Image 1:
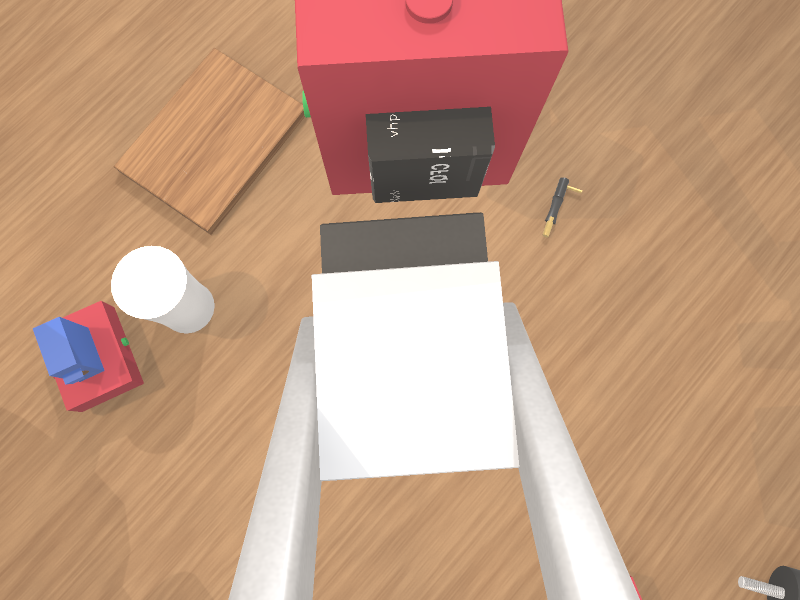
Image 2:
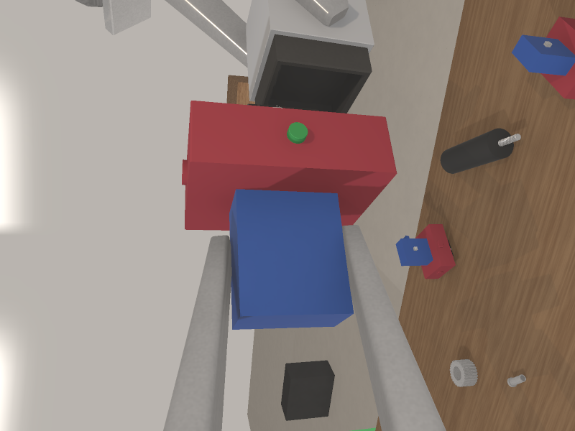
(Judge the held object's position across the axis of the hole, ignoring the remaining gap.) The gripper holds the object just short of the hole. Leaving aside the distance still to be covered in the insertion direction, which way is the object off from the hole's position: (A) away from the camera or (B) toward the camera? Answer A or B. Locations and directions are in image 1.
B

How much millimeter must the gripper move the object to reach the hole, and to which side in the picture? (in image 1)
6 mm to the left

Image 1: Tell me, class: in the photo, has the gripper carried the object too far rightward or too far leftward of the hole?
It has carried it too far rightward.

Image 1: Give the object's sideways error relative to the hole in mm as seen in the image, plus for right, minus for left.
+6 mm
